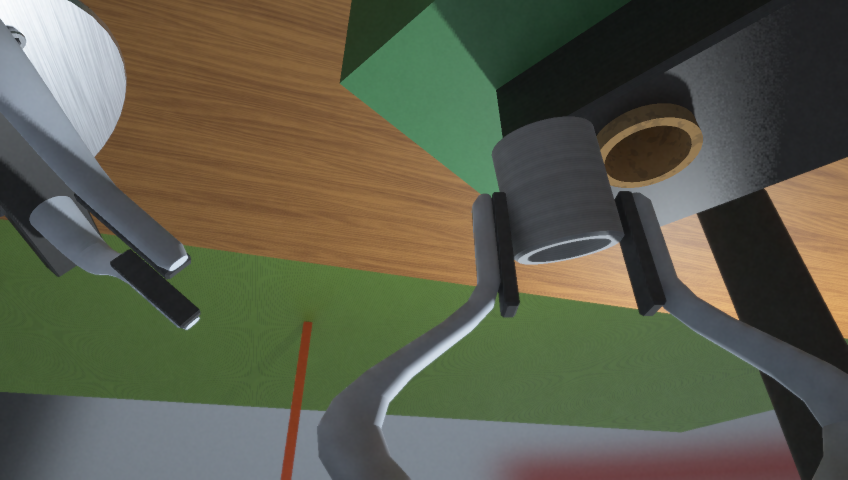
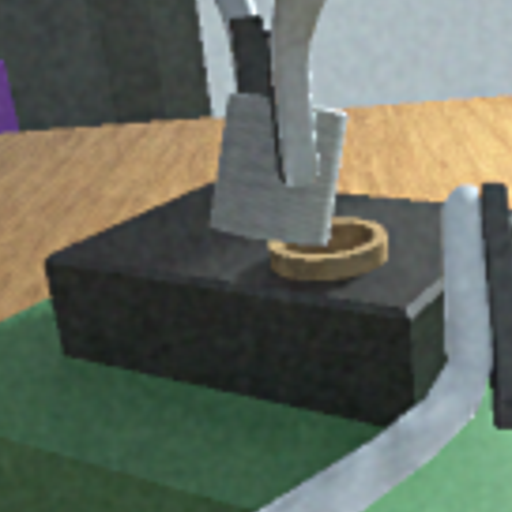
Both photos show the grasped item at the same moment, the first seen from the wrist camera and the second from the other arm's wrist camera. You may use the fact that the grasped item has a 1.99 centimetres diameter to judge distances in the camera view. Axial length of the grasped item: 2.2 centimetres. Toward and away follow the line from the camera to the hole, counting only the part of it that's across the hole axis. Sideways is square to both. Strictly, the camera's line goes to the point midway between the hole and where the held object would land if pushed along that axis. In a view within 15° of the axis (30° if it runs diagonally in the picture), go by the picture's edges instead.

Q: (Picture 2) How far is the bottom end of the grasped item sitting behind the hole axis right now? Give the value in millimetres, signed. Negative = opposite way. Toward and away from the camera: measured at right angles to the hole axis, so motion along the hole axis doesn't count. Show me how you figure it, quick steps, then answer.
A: Picture 2: leading end at [269, 233], hole at [327, 237]
Picture 1: leading end at [541, 143], hole at [646, 156]
Let g be the gap along the axis, d the offset away from picture 2's camera, and s the offset to the right in picture 2
s ≈ -10.7 mm
In picture 2 it looks 1.5 mm out along the axis: 0.94 g + 0.33 d + 0.01 s = 1.5
In picture 1 it looks -16.6 mm across the axis (right is positive): 0.68 d - 0.74 s = -16.6
Solving: g = 14.4 mm, d = -36.1 mm
=> -36.1
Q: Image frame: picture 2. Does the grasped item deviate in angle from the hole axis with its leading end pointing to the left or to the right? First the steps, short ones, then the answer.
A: Leading end at [269, 233]
10 mm back along its center line: [278, 174]
If it were straight, that would be at [262, 176]
The difference has a component of 15.3 px to the right
At about 6.1 px/mm, that's 15.3 / 6.1 = 2.5 mm
Its rear end leans asin(2.5 / 10) = 14° that way, so its leading end points to the left
=> left
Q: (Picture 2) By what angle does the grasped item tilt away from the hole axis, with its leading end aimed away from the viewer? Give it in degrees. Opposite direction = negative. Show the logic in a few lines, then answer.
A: If it were straight, the grasped item would be seen about 71° from end-on
It's seen about 84° from end-on
Its rear end leans 84 - 71 = 13° away from the viewer, so its leading end points toward the viewer
=> -13
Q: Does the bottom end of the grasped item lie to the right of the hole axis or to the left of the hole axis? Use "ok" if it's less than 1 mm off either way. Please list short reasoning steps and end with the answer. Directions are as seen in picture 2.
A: Leading end at [269, 233], hole at [327, 237]
Gap along the axis ≈ 14.5 mm
Pushed straight in, it lands at [278, 311]
Its miss has a component of 56.0 px to the left
Scale that way ≈ 5.21 px/mm
Offset = 56.0 / 5.21 = 10.7 mm
=> left
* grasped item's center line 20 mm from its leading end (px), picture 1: [565, 240]
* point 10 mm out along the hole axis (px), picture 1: [658, 187]
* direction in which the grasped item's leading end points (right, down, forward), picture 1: [-0.16, -0.95, 0.26]
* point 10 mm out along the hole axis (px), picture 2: [323, 192]
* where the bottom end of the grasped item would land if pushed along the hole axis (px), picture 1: [531, 94]
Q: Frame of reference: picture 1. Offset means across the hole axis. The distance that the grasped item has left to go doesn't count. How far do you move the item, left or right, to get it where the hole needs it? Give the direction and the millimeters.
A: 19.8 mm right
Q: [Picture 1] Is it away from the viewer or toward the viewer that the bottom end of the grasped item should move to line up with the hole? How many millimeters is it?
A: away, 32.0 mm
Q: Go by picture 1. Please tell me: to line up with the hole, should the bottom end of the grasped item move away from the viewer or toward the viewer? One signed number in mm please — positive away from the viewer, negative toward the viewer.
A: 32.0
